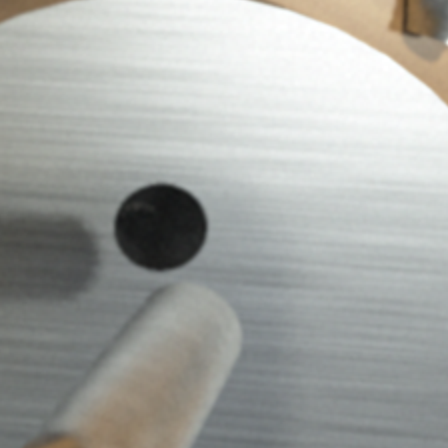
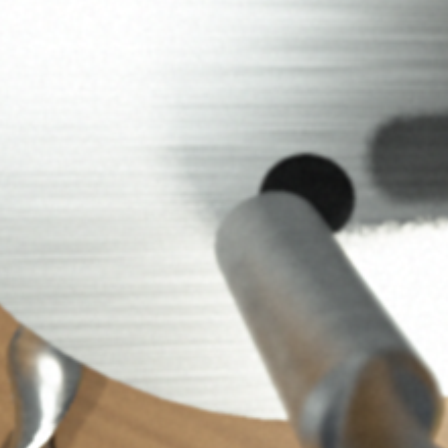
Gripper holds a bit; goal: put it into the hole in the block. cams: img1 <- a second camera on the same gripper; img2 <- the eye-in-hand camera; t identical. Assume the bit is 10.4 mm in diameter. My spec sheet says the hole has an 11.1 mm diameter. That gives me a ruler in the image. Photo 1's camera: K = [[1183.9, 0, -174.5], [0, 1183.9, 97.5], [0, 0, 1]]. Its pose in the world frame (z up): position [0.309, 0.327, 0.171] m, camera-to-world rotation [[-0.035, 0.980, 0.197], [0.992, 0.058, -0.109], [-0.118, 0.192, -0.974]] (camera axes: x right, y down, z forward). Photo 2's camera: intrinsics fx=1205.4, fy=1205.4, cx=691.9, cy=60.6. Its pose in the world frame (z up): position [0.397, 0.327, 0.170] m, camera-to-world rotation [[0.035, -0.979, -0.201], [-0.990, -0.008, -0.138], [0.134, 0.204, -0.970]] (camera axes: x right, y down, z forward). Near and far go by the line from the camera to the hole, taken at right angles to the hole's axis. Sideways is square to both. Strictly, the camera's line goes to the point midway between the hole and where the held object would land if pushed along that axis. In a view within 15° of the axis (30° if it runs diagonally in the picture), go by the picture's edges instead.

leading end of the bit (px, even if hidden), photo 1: [190, 329]
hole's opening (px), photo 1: [160, 227]
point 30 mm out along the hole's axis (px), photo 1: [209, 321]
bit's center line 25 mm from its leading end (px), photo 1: [126, 424]
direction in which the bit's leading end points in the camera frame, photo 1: [0.48, -0.15, 0.86]
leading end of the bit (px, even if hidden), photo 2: [268, 239]
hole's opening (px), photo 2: [307, 198]
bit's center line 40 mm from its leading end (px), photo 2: [378, 423]
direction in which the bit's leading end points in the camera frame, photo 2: [-0.49, -0.20, 0.85]
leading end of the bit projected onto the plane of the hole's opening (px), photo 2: [309, 170]
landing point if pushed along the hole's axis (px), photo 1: [154, 254]

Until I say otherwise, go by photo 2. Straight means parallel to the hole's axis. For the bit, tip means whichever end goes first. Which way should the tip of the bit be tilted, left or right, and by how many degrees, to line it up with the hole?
Right, 19 degrees

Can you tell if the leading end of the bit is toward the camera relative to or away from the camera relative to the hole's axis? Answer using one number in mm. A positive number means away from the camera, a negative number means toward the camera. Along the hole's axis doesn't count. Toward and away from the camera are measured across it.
-3

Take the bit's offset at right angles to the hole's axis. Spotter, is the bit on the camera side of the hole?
Yes

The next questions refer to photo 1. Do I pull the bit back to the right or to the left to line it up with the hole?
right
